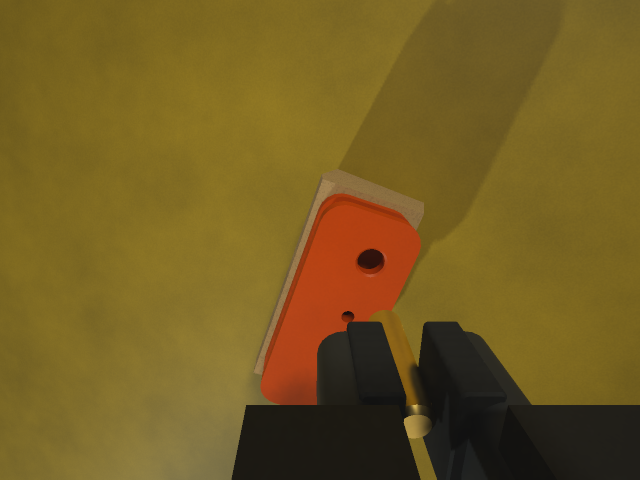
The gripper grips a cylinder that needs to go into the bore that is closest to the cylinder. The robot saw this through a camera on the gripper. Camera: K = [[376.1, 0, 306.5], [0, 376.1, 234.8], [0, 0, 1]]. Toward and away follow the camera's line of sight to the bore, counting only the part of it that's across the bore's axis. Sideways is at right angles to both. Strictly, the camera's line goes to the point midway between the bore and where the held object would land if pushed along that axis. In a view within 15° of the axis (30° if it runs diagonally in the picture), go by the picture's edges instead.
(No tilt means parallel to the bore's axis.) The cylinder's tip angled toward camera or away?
toward
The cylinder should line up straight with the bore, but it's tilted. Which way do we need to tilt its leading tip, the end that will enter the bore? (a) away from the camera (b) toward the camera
a
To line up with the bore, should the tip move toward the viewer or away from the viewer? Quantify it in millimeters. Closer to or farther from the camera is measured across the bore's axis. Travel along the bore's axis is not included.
1.6 mm toward
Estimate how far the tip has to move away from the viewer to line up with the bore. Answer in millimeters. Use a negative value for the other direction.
-1.6
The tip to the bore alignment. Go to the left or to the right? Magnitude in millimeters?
2.8 mm right
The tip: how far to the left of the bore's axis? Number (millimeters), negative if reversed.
2.8
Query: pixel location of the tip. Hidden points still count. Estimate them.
(382, 320)
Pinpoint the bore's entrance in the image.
(371, 262)
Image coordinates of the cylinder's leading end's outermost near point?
(379, 311)
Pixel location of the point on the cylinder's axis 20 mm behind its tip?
(399, 375)
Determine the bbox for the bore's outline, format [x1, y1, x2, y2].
[357, 250, 385, 275]
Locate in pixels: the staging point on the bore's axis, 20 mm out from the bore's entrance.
(381, 289)
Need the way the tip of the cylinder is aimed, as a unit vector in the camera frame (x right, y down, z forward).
[-0.01, -0.41, 0.91]
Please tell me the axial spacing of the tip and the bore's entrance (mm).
33.5
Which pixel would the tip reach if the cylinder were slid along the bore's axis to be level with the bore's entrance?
(365, 269)
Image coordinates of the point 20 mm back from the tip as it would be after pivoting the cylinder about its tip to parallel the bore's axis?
(399, 369)
